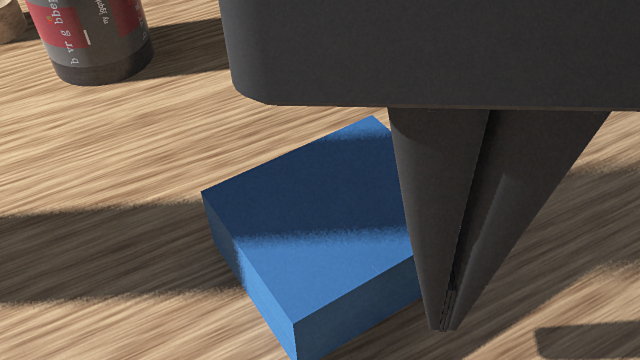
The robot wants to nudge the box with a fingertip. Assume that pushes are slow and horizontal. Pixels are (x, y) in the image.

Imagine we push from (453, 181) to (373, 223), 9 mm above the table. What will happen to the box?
It slides along with almost no turn.
